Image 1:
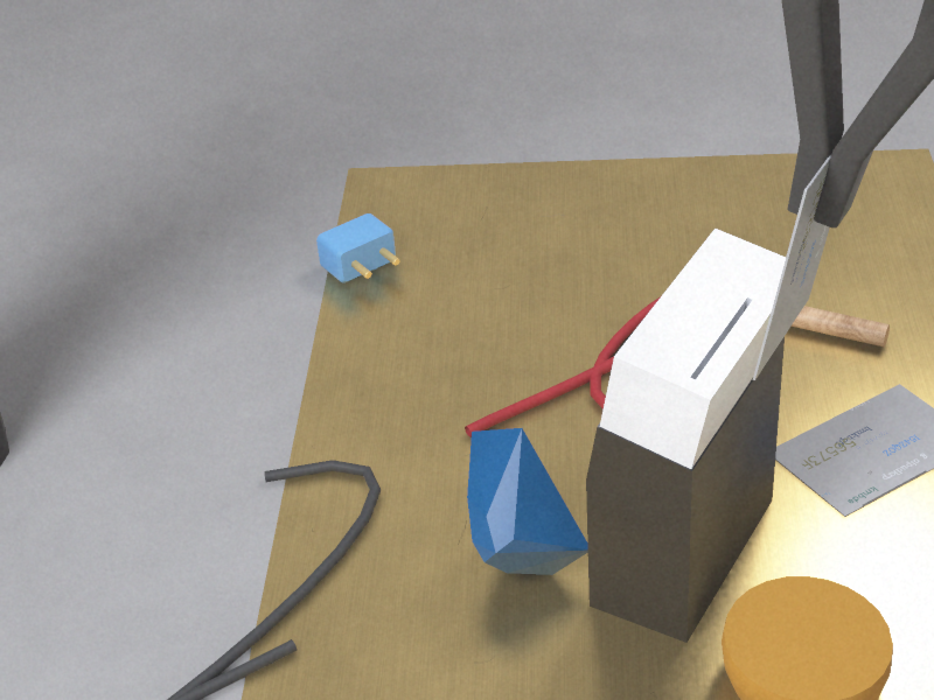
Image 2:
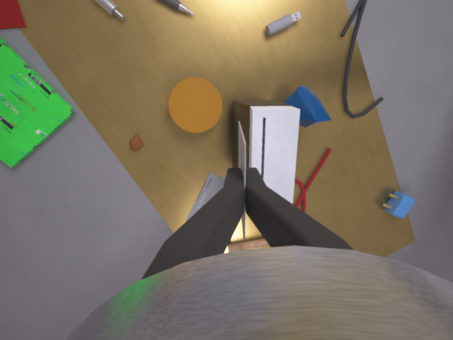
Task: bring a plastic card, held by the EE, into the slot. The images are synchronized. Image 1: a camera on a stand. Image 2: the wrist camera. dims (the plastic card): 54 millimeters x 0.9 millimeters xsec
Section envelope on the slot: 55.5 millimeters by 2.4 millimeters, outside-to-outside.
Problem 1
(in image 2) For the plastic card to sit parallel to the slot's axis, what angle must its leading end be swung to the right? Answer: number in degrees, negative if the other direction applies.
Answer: 1

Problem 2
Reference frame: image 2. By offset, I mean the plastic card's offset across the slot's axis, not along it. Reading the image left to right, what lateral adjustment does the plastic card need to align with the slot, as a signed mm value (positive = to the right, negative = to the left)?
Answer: +22 mm

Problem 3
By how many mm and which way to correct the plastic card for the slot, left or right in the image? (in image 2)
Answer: 22 mm right
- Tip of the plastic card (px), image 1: (781, 338)
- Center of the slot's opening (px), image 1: (722, 337)
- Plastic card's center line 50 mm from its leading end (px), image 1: (811, 233)
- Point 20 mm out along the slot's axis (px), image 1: (733, 297)
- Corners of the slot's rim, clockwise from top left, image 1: (747, 297), (752, 299), (695, 380), (689, 377)
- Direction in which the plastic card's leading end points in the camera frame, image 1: [-0.07, 0.73, 0.68]
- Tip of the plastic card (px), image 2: (238, 153)
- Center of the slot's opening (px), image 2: (263, 149)
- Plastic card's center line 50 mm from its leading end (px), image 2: (241, 172)
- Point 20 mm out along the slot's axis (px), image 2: (266, 155)
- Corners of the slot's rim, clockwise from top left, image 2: (262, 117), (265, 117), (263, 179), (260, 179)
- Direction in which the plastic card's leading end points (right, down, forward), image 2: [0.01, -0.31, 0.95]
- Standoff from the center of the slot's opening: 10 mm
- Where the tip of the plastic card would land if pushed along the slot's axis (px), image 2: (238, 150)
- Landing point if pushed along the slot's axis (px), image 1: (775, 358)

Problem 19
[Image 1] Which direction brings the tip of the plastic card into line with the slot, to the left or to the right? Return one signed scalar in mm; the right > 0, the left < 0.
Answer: -21

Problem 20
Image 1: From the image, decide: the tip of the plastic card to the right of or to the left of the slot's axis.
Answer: Right
